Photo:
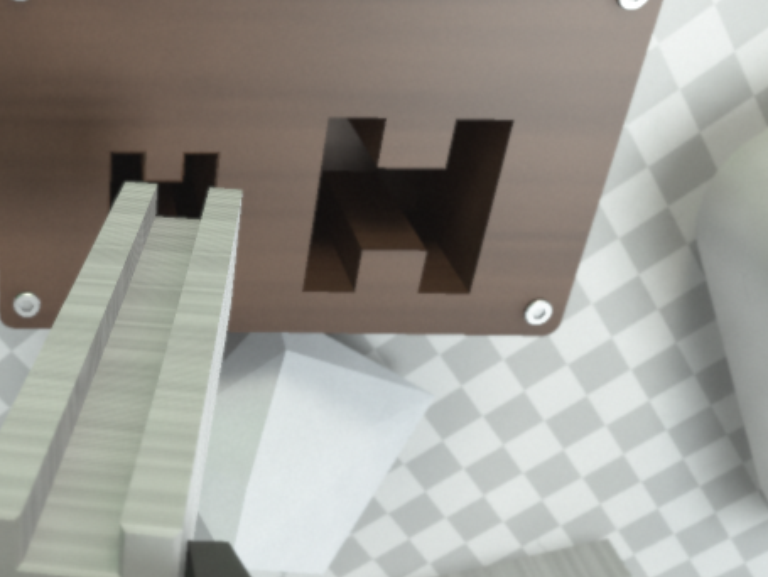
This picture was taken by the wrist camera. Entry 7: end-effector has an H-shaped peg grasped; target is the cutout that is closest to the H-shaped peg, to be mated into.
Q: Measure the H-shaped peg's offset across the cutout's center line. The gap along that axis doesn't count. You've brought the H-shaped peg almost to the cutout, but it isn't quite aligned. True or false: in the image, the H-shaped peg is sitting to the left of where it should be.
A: False
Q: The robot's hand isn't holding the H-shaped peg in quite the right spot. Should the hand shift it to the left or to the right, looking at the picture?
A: It should shift it to the left.
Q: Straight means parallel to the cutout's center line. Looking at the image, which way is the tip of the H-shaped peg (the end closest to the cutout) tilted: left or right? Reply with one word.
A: right
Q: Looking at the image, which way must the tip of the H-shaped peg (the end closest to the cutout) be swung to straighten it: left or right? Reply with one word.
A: left
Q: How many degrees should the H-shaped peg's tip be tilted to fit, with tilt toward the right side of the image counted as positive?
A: -9°
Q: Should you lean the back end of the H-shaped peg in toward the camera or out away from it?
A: away
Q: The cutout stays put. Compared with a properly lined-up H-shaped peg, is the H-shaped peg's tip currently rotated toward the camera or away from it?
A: The tip is rotated 5° away from the camera.
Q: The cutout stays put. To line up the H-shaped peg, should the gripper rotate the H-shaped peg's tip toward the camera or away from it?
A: Rotate the tip 5° toward the camera.
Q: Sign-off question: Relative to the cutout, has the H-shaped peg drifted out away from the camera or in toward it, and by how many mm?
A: In toward the camera, 5 mm
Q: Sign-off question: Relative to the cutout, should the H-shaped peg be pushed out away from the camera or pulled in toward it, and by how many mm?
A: Out away from the camera, 5 mm
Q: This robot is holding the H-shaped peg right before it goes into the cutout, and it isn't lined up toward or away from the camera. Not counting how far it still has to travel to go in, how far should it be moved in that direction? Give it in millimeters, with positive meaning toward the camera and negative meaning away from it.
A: -5 mm
